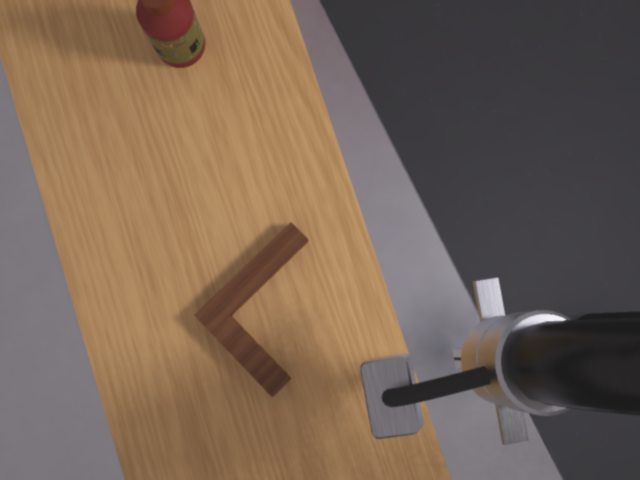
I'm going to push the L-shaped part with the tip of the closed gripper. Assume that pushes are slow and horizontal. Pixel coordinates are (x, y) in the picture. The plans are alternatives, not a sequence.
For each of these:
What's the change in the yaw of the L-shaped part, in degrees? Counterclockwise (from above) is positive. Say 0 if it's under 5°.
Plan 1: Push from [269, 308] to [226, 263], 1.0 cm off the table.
17
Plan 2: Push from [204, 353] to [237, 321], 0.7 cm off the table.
0
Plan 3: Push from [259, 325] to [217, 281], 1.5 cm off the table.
-15
